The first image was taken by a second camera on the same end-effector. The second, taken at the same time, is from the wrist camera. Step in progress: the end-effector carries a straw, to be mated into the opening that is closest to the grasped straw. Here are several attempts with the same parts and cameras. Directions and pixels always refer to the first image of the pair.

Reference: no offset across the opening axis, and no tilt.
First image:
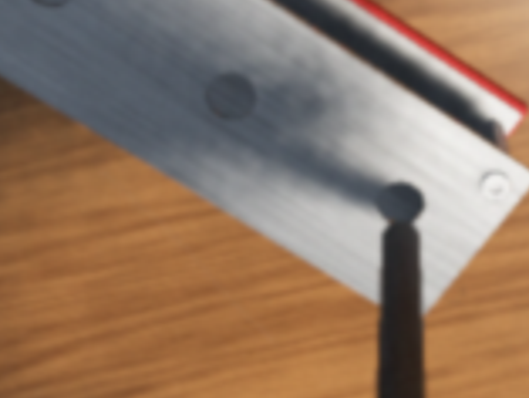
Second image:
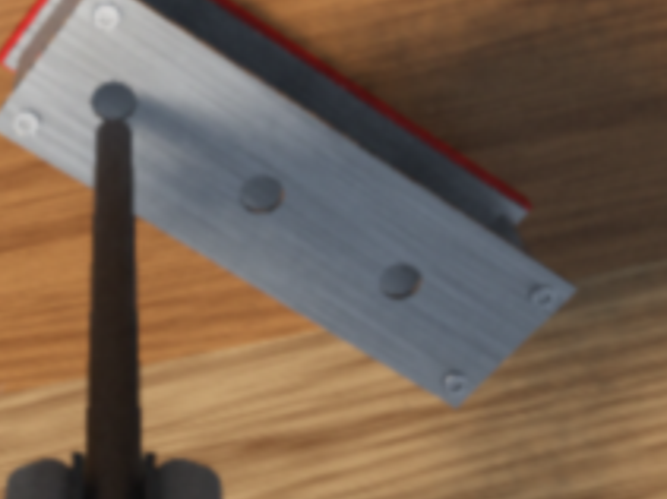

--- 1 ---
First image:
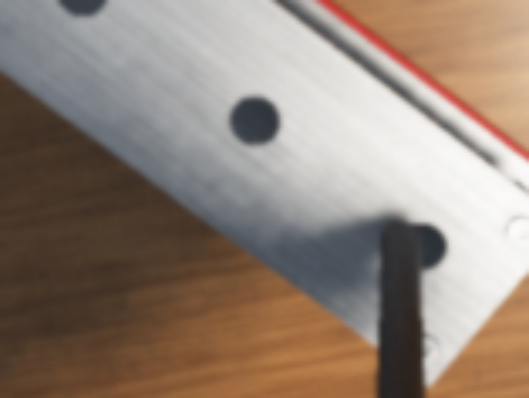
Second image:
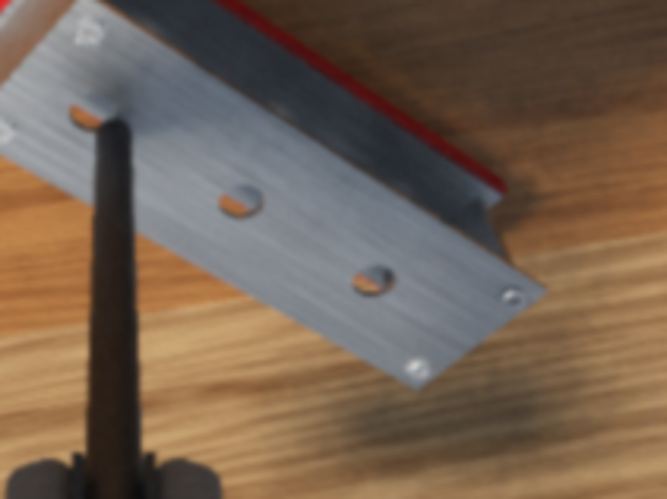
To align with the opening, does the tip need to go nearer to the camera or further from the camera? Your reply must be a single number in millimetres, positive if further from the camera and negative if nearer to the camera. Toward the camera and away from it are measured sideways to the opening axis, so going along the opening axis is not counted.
2.5

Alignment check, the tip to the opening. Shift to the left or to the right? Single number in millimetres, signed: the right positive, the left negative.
3.9

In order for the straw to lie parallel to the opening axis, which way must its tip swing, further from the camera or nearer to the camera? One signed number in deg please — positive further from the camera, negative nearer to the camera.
10
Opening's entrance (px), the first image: (422, 246)

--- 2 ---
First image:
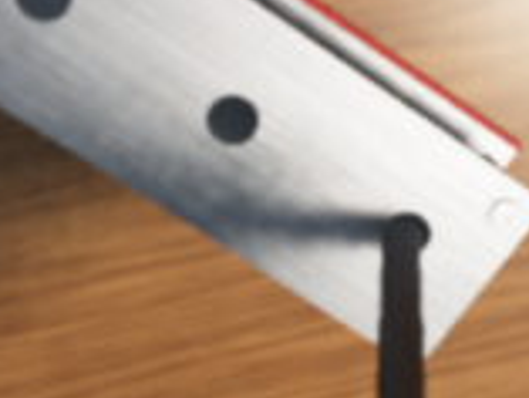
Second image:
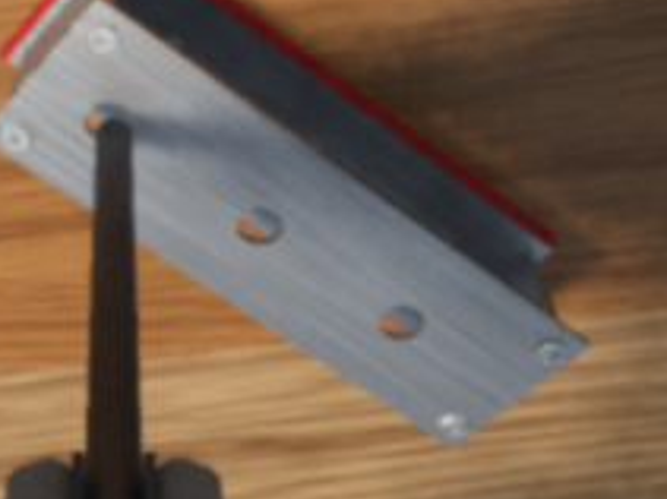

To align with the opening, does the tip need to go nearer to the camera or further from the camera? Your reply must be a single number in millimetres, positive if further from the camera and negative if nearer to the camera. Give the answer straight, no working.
0.9

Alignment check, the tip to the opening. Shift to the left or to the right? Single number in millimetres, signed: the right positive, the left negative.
1.1

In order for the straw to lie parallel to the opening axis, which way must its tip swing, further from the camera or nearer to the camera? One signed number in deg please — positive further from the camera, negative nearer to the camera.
4
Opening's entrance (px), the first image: (406, 234)

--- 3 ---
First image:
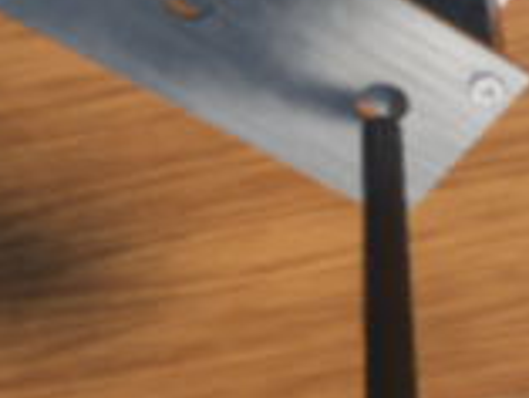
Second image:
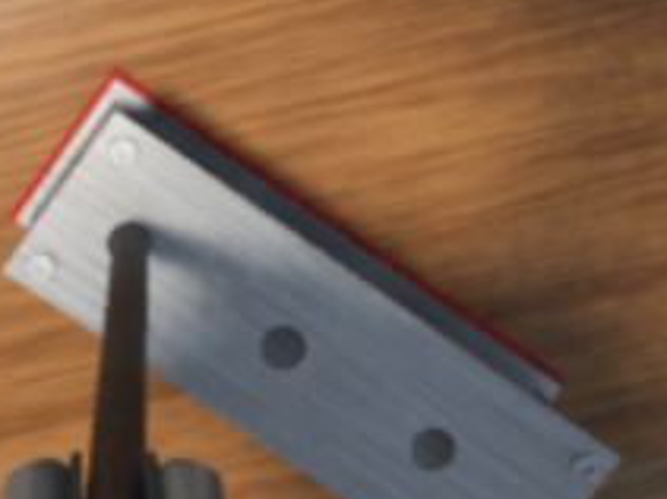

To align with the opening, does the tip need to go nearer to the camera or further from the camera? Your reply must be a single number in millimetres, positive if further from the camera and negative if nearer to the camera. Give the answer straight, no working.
-2.1

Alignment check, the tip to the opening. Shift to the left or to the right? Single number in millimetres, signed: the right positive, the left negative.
0.0

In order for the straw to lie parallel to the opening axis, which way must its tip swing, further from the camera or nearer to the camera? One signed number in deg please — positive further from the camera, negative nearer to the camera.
1
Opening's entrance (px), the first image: (382, 104)
